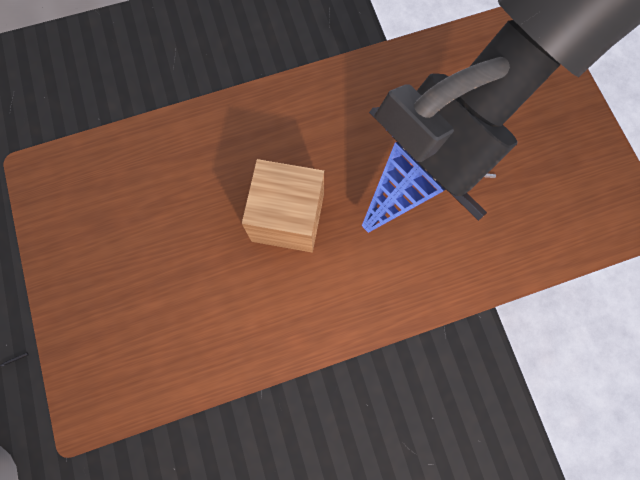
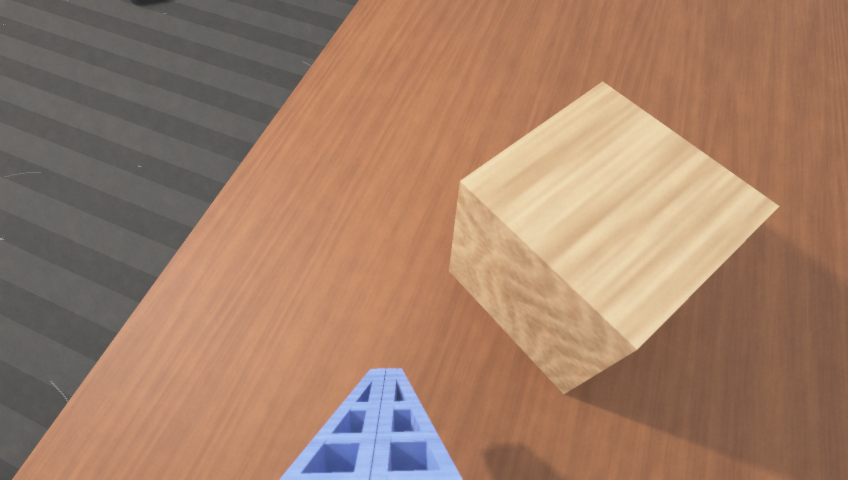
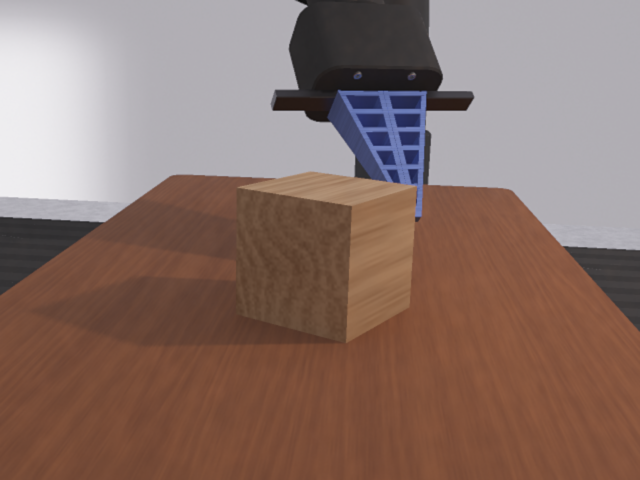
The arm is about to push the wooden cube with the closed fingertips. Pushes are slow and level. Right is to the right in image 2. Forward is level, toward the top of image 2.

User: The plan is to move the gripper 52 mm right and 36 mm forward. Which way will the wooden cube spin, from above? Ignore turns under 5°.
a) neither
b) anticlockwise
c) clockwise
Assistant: a

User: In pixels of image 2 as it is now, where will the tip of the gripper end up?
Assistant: [554, 260]

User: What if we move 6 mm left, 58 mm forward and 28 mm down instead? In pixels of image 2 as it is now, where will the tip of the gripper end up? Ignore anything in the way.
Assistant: [382, 241]

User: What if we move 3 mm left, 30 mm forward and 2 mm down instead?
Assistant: [382, 281]

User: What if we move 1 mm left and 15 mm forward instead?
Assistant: [385, 326]

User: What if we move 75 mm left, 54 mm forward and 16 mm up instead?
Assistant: [144, 186]
